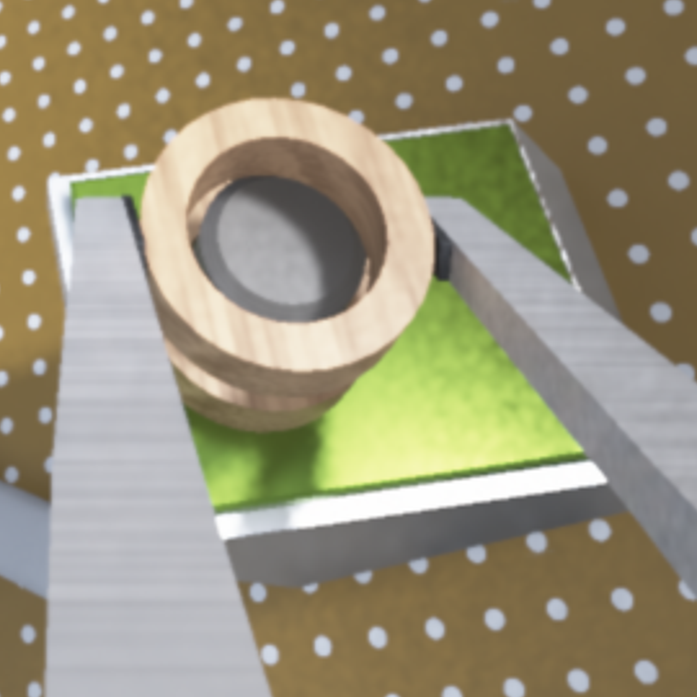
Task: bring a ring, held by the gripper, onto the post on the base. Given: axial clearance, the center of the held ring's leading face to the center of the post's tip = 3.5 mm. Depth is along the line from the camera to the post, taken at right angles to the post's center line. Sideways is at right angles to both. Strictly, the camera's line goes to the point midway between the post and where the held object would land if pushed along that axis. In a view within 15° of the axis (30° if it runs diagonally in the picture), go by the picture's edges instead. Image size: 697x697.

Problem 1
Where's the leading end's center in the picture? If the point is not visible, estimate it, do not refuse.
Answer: x=272, y=261
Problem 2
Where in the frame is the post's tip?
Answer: x=285, y=238
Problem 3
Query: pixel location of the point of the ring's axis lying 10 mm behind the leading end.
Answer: x=284, y=229
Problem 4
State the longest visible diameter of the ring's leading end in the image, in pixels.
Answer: 283
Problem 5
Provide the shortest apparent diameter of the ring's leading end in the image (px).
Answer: 250
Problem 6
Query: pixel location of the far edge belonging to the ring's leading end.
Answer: x=321, y=152
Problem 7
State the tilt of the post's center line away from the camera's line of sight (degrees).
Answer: 24.8
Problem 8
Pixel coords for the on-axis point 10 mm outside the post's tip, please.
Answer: x=300, y=206
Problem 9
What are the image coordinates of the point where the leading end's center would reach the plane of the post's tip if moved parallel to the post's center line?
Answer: x=267, y=271
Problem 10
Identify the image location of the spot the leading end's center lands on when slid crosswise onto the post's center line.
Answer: x=290, y=227
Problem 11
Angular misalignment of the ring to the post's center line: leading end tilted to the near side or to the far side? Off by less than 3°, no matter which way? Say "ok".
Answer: ok
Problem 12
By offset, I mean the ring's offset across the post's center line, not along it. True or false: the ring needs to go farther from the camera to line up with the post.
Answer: True
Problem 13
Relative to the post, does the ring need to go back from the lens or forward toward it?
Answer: Back from the lens, 5 mm.
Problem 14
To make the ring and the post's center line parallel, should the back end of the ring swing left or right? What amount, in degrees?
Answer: 1.2° right
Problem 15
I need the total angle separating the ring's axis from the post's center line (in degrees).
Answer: 1.5
